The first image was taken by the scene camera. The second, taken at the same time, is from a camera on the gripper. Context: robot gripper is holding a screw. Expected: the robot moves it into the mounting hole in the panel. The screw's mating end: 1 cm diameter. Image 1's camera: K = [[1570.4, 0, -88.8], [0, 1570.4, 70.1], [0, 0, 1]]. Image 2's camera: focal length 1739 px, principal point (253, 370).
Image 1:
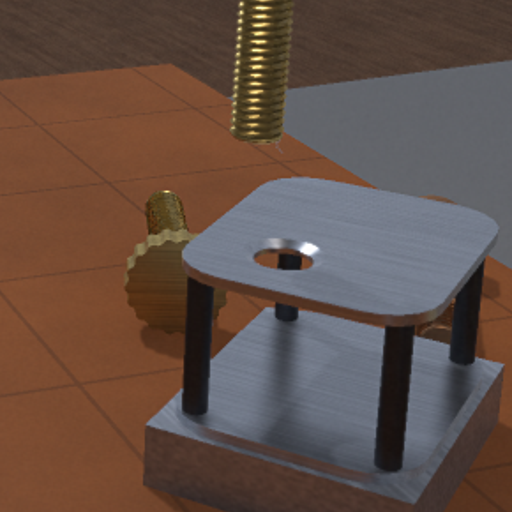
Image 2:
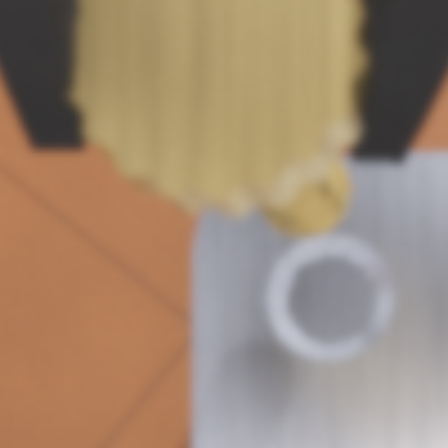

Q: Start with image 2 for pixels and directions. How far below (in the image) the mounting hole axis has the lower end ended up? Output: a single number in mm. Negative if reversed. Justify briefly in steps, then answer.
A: Lower end at (306, 195), mounting hole at (330, 296)
Gap along the axis ≈ 22.4 mm
Pushed straight in, it lands at (329, 241)
Its miss has a component of 55.1 px up in the image
Scale that way ≈ 8.23 px/mm
Offset = 55.1 / 8.23 = 6.7 mm
So: -6.7
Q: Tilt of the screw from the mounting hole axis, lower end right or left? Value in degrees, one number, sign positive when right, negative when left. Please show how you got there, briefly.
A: Lower end at (306, 195)
50 mm back along its center line: (214, 53)
If it were straight, that would be at (226, 38)
The difference has a component of 12.1 px left
At about 12.53 px/mm, that's 12.1 / 12.53 = 1.0 mm
Its upper end leans asin(1.0 / 50) = 1° that way, so its lower end points right
So: 1
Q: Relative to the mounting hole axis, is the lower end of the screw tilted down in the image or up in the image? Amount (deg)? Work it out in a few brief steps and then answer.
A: Lower end at (306, 195)
50 mm back along its center line: (214, 53)
If it were straight, that would be at (226, 38)
The difference has a component of 14.6 px down in the image
At about 12.2 px/mm, that's 14.6 / 12.2 = 1.2 mm
Its upper end leans asin(1.2 / 50) = 1° that way, so its lower end points up in the image
So: 1° up
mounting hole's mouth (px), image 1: (283, 253)
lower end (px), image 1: (256, 135)
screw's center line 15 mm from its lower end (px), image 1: (262, 58)
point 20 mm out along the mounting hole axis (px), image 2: (309, 261)
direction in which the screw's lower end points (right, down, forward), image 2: [0.17, 0.13, 0.98]
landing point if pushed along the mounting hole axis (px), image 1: (249, 246)
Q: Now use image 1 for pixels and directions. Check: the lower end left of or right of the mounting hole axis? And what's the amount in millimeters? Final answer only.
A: 6.3 mm left
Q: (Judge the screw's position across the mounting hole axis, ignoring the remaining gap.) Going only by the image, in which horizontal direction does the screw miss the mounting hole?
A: Leftward
